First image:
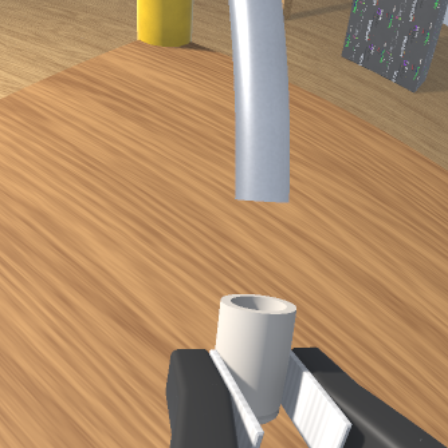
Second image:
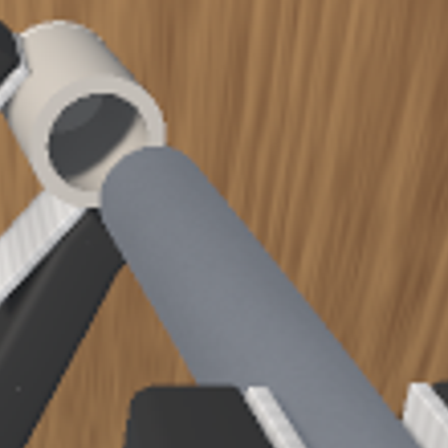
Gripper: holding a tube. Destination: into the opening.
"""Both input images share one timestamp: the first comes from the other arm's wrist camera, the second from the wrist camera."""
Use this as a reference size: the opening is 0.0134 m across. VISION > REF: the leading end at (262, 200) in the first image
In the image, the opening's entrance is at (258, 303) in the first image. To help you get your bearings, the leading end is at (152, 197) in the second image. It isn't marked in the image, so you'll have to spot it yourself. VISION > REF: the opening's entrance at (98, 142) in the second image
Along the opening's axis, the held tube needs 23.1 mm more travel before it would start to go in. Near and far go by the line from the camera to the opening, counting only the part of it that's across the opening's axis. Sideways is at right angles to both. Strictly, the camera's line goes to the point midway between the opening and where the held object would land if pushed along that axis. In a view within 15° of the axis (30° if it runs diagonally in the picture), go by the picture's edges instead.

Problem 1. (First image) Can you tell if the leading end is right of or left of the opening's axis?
left
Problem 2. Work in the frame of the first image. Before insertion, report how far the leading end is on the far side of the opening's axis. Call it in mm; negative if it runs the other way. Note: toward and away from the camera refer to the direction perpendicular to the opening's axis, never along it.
1.4
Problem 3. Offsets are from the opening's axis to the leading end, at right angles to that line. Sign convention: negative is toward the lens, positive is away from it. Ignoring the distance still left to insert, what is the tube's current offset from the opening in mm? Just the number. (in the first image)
1.4
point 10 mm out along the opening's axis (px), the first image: (263, 259)
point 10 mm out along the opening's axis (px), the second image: (117, 170)
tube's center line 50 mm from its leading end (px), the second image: (300, 415)
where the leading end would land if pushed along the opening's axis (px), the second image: (103, 130)
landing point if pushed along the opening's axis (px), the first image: (253, 301)
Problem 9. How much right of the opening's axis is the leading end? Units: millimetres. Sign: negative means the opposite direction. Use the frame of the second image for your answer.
0.6
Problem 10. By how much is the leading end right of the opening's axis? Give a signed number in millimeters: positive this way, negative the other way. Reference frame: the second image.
0.6
